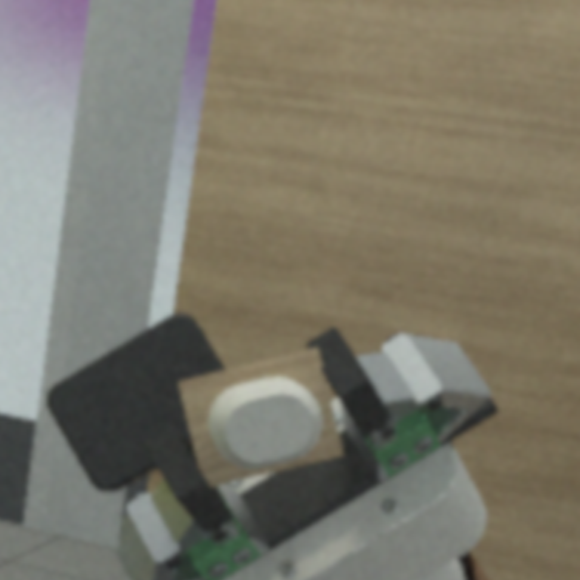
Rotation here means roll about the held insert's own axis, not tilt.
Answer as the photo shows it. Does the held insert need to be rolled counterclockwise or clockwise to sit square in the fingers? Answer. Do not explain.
Counterclockwise
